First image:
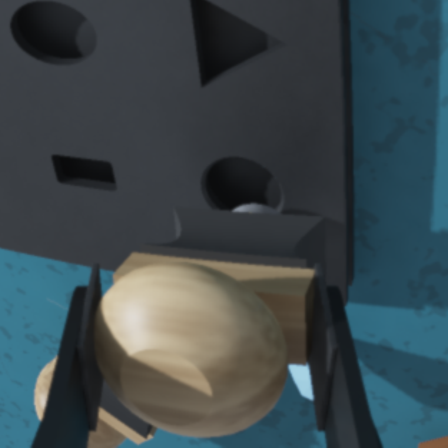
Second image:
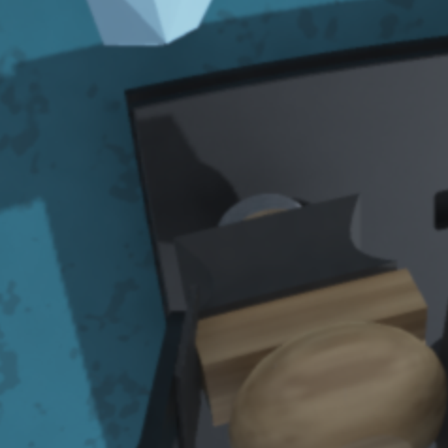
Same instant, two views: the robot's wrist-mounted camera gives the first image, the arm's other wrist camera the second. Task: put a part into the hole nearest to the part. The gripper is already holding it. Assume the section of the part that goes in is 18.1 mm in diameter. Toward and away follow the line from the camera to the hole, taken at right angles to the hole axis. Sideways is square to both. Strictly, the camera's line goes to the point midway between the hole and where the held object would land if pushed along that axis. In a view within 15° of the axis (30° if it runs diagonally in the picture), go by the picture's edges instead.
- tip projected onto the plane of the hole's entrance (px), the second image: [251, 214]
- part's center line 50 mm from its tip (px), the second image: [344, 426]
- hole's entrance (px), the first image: [241, 192]
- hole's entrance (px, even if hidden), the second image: [281, 243]
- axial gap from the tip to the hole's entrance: 6.3 mm

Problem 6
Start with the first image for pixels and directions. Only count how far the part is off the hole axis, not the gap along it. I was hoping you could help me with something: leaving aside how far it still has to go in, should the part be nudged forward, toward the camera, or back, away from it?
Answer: forward

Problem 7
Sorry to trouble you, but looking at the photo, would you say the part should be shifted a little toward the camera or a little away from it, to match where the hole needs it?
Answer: toward

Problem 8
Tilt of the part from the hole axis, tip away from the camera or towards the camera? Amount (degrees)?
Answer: away, 13°

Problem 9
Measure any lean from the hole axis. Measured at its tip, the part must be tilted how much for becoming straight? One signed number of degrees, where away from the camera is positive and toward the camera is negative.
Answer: -13°
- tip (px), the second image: [260, 228]
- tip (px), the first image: [259, 237]
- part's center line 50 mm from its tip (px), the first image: [183, 359]
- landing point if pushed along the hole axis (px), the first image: [266, 220]
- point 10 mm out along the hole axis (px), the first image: [229, 218]

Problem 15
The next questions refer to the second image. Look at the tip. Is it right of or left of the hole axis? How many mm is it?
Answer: left, 2.1 mm

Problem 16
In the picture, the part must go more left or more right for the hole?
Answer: More right
